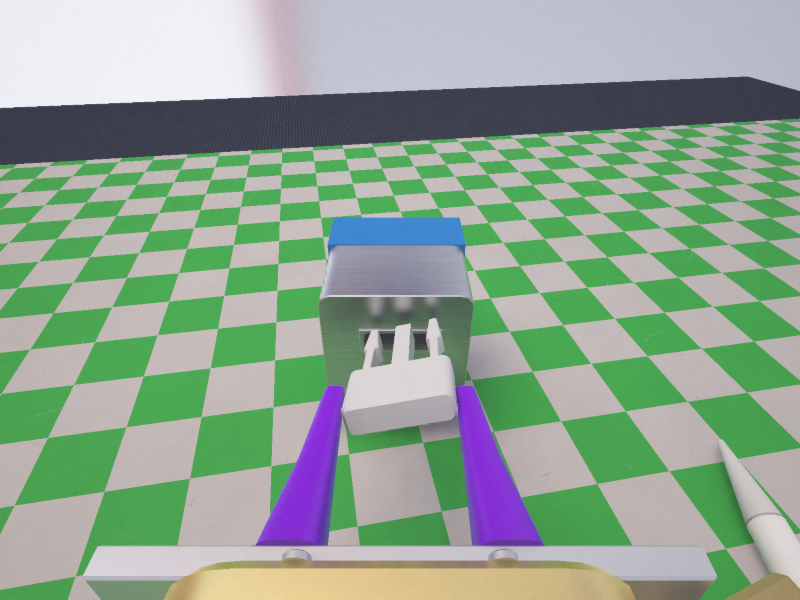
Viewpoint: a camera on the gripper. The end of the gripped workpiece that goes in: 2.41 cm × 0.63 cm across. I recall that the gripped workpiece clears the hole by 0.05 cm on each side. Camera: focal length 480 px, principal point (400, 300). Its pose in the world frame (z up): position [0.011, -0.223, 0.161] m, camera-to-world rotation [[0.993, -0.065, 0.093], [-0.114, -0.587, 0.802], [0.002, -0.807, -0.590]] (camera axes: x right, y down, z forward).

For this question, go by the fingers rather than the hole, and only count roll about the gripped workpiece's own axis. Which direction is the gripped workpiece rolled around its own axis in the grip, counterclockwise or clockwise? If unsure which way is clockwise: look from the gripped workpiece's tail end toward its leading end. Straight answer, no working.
Counterclockwise
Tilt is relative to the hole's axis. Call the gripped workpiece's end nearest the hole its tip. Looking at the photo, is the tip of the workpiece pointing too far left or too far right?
It's pointing too far right.
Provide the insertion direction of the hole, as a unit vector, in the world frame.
[0.11, 0.99, 0.00]
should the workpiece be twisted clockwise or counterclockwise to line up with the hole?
clockwise
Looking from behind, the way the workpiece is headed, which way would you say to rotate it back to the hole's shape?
Clockwise.
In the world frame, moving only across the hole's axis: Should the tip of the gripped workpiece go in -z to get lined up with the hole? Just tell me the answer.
Yes
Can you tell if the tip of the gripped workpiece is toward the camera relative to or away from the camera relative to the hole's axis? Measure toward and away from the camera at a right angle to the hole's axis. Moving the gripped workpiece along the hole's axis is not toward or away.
Toward
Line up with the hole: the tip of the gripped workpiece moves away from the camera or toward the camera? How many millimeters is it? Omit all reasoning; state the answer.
Away, 7 mm
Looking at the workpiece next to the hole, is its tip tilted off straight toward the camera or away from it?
Its tip is tilted off away from the camera.
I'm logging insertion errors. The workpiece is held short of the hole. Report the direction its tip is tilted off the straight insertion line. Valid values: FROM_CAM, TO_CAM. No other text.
FROM_CAM
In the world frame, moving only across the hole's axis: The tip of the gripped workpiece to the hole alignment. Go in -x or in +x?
-x
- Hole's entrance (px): (400, 341)
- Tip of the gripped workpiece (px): (405, 332)
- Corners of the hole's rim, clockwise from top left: (363, 333), (438, 333), (437, 350), (364, 349)
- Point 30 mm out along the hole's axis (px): (400, 410)
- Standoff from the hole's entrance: 4 mm
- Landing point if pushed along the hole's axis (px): (405, 325)
